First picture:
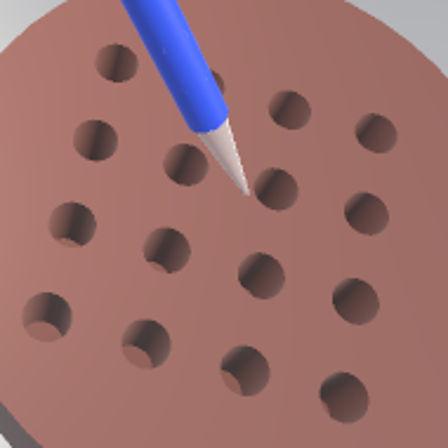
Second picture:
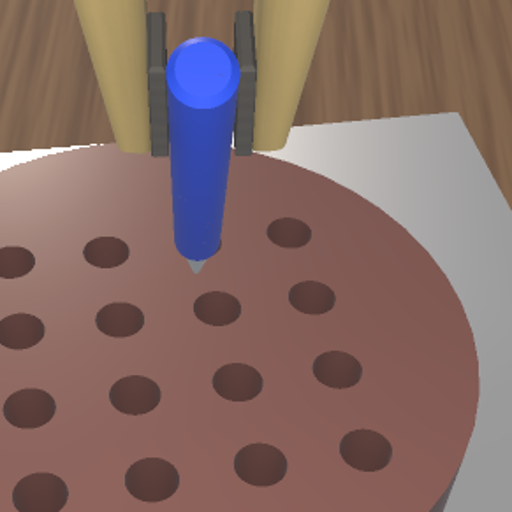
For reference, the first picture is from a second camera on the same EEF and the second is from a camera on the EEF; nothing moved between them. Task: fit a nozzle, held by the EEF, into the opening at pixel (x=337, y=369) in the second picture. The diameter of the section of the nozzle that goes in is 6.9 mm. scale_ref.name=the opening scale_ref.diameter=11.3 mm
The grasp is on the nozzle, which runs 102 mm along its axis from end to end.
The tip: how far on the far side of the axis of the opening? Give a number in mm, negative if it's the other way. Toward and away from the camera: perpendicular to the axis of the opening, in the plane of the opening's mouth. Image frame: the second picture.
+1
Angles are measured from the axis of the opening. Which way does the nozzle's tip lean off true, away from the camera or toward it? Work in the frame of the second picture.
Away
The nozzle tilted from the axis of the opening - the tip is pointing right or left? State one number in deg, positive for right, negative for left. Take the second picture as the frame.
-3
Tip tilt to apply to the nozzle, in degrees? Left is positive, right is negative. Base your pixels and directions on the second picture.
-3°
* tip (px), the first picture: (245, 192)
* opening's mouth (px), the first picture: (146, 343)
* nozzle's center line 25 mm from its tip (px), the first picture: (209, 119)
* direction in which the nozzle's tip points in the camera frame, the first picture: [0.40, 0.60, 0.70]
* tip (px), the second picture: (196, 270)
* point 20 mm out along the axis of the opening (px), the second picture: (350, 306)
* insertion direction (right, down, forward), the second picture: [-0.04, 0.61, 0.79]
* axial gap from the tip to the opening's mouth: 24 mm
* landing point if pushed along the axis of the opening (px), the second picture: (193, 348)
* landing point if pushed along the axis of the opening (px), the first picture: (219, 232)
